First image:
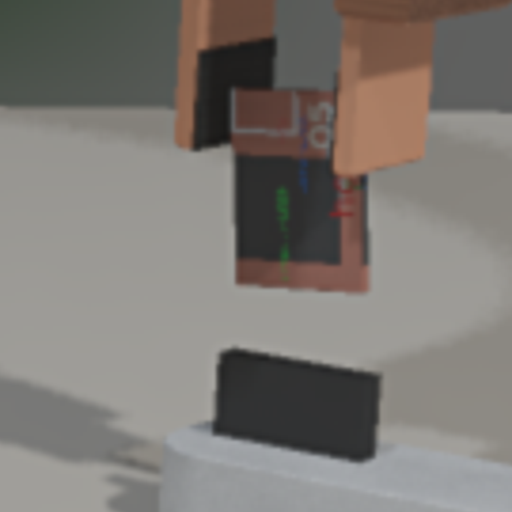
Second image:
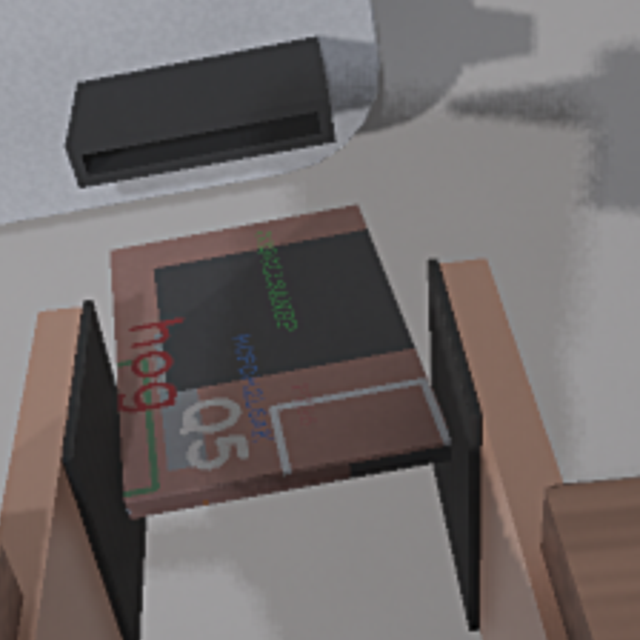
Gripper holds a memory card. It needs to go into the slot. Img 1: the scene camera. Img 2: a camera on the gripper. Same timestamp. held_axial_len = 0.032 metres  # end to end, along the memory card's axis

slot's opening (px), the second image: (200, 144)
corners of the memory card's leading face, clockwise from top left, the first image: (235, 285), (242, 284), (369, 292), (363, 294)
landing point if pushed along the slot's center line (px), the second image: (232, 172)

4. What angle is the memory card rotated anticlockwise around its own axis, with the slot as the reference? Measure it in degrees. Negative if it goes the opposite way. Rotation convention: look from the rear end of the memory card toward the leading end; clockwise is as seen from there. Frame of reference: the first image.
-3.2

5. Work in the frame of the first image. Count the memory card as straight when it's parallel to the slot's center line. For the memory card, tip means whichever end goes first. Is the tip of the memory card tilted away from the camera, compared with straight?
No

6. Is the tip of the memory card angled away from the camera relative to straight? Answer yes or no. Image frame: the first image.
no
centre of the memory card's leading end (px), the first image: (302, 289)
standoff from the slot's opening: 11 mm
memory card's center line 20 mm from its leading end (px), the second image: (265, 372)
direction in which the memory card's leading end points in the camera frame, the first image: [0.04, 0.97, 0.22]
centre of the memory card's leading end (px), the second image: (235, 235)

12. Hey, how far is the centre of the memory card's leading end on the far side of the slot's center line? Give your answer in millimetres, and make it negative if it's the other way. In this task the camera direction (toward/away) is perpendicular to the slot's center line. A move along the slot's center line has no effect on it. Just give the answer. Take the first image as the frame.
5
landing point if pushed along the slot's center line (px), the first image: (297, 356)
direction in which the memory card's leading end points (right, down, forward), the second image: [-0.10, -0.61, 0.79]
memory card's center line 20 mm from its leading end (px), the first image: (299, 165)
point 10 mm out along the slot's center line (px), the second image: (200, 199)
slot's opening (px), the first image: (299, 363)
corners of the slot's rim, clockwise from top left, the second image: (80, 155), (317, 111), (321, 133), (87, 175)

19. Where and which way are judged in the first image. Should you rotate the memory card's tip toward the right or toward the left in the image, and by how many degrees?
Toward the left, 5.3°

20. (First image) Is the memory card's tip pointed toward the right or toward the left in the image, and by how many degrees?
Toward the right, 5.3°
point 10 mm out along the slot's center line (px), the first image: (304, 302)

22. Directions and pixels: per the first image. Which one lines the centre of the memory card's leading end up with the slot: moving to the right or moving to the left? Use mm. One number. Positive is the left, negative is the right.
0
